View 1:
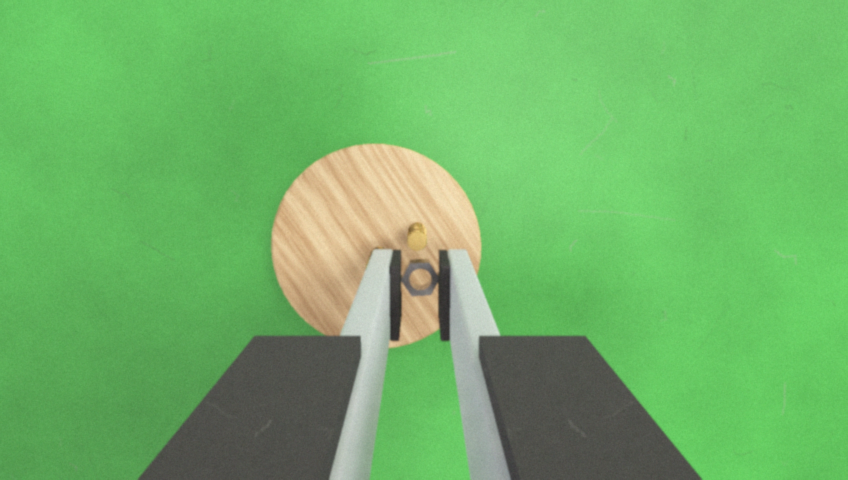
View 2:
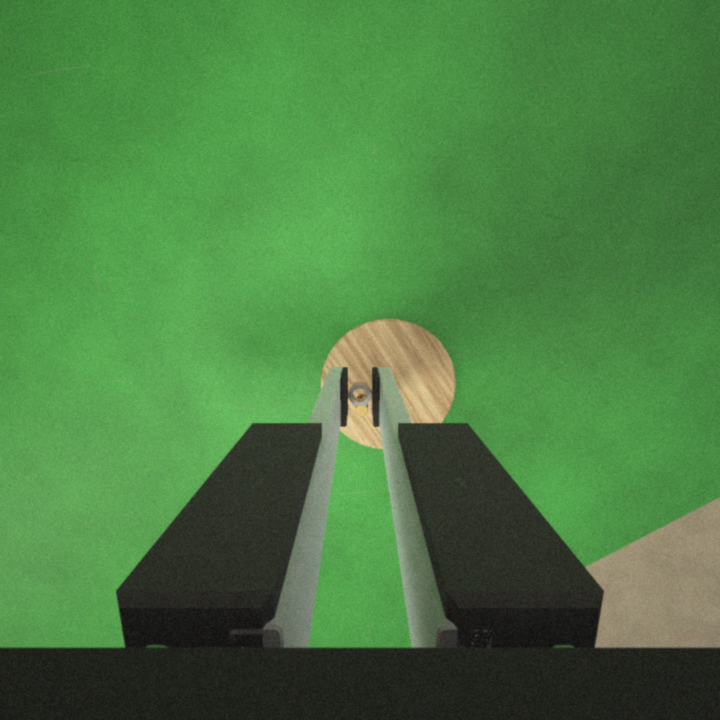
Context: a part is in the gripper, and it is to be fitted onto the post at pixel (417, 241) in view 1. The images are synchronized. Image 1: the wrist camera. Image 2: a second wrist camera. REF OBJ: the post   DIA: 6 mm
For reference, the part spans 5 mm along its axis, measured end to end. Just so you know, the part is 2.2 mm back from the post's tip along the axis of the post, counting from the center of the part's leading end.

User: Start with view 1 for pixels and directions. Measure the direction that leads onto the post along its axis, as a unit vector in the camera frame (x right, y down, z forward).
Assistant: [-0.01, -0.20, 0.98]
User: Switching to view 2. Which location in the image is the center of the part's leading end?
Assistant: (359, 392)
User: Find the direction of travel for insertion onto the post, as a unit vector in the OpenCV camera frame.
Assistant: [0.01, -0.20, 0.98]
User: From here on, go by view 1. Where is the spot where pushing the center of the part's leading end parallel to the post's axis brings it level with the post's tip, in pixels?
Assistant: (420, 272)
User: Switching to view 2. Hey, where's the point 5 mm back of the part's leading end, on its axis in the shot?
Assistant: (359, 395)
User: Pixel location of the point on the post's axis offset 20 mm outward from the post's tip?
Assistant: (361, 427)
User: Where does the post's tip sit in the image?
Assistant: (361, 410)
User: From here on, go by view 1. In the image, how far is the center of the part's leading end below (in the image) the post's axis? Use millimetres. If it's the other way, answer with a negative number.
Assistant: 9.5
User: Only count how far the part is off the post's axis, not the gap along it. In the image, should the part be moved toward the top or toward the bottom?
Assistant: Top
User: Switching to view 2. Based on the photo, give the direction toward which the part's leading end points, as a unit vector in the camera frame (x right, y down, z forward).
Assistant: [0.02, -0.19, 0.98]
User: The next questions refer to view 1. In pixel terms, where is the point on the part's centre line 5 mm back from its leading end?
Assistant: (420, 279)
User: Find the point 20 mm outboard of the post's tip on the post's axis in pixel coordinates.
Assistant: (417, 257)
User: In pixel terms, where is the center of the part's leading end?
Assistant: (420, 274)
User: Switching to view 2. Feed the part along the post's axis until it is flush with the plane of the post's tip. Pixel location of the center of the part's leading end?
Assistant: (359, 390)
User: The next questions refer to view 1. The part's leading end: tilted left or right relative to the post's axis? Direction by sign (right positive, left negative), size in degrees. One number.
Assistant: -1
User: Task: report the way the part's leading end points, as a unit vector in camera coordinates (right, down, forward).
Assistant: [-0.02, -0.20, 0.98]
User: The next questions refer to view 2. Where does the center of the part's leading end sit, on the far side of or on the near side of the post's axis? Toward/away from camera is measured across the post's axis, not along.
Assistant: Near side
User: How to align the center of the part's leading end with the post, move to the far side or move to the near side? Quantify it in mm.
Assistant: 9.5 mm to the far side
